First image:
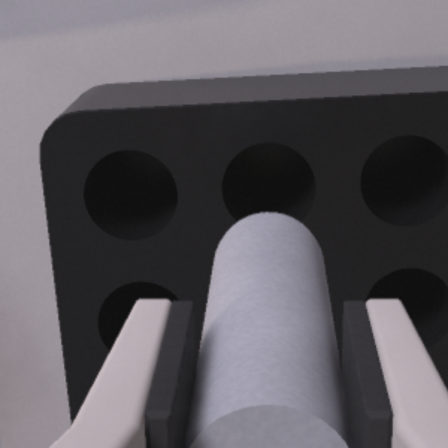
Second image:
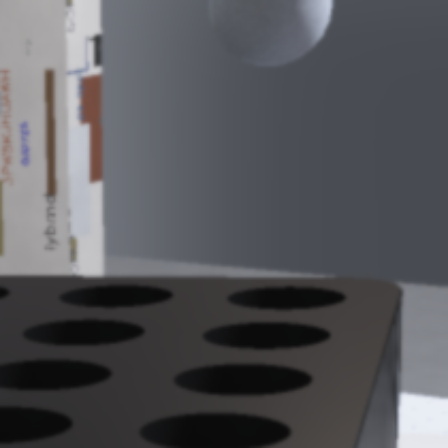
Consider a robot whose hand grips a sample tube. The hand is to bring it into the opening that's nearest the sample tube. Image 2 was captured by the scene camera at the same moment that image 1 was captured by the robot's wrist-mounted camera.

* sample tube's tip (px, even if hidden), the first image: [268, 250]
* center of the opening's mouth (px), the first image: [268, 188]
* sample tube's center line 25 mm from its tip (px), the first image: [268, 308]
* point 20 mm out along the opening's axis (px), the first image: [268, 217]
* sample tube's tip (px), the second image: [269, 65]
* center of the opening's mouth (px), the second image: [266, 335]
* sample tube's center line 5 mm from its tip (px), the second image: [270, 28]
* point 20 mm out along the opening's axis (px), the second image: [267, 198]
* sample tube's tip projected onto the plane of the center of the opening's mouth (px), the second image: [266, 335]
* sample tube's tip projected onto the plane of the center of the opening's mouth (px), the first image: [268, 188]
